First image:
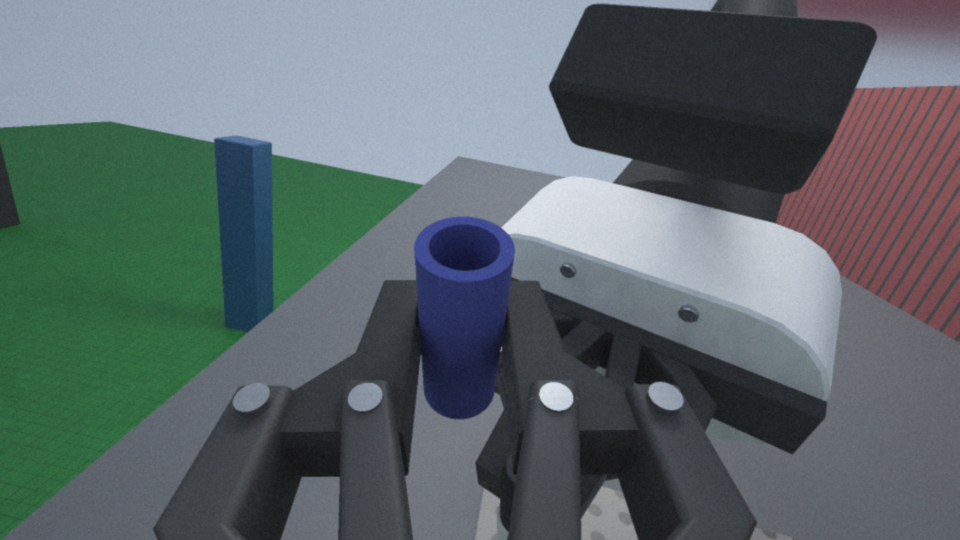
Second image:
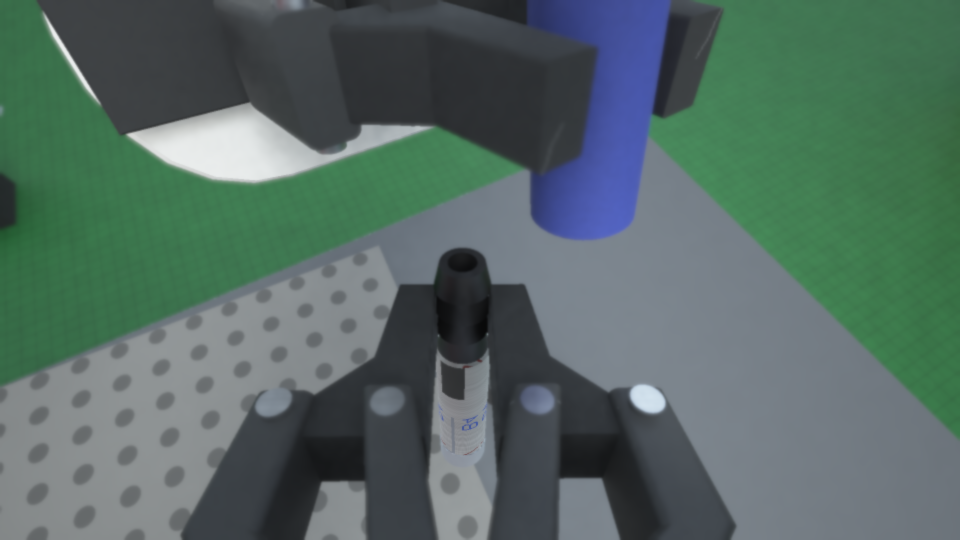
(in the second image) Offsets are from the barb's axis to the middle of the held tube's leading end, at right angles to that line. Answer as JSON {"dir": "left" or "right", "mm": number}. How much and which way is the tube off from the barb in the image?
{"dir": "right", "mm": 18.6}
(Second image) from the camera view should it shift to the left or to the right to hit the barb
to the left
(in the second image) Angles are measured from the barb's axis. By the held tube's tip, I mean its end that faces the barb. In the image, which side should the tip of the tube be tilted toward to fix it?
Left
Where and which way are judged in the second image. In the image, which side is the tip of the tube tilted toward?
Right
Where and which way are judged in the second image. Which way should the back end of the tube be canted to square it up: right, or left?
It should be canted right.
